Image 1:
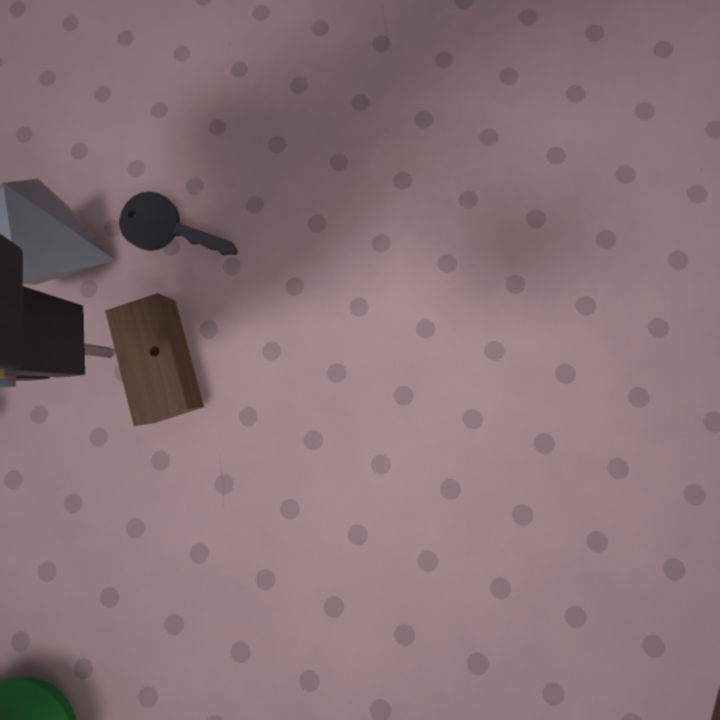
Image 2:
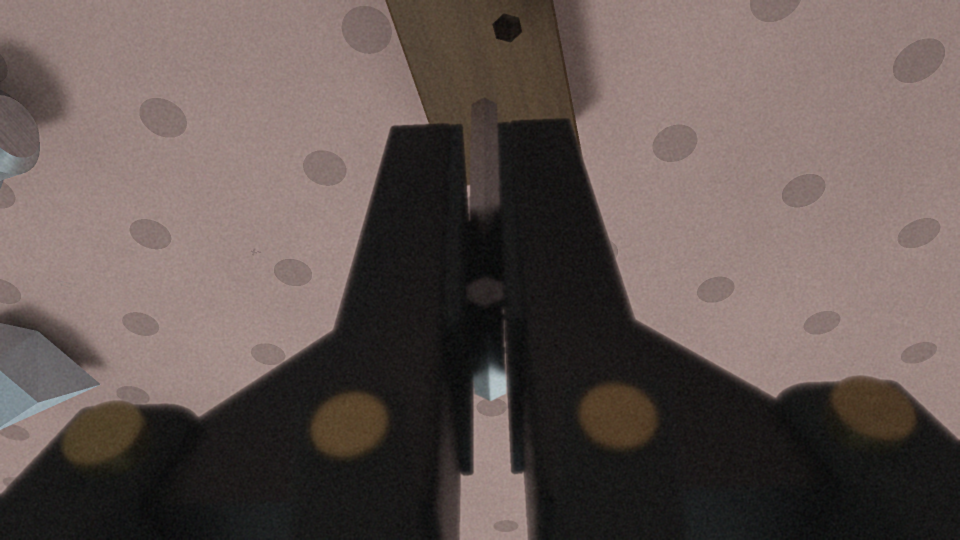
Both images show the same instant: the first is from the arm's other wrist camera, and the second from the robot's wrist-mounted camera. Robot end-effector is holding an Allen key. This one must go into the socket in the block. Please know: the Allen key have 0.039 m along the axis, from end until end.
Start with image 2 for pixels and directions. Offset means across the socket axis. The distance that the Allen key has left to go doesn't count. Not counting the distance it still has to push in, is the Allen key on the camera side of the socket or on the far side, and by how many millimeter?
On the far side, 2.2 mm.
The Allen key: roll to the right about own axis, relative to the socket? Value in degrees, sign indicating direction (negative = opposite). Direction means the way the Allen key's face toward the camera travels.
12
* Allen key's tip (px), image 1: x=110, y=352
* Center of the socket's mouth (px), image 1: x=154, y=351
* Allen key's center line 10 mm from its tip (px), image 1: x=88, y=349
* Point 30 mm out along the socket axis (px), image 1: x=99, y=342
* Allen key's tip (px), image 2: x=484, y=109
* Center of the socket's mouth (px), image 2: x=507, y=28
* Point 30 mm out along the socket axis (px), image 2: x=515, y=132
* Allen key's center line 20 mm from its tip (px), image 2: x=485, y=198
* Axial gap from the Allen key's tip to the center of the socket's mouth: 20.2 mm
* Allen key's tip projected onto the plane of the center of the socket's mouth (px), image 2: x=483, y=43
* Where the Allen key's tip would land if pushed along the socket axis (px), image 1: x=146, y=357
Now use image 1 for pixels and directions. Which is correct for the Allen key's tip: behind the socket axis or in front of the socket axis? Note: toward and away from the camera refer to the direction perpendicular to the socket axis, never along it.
Behind
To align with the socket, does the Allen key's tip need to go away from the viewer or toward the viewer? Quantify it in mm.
3.2 mm toward
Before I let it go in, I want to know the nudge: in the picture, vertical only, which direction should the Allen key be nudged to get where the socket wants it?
Up
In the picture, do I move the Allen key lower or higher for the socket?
Move it higher in the picture.
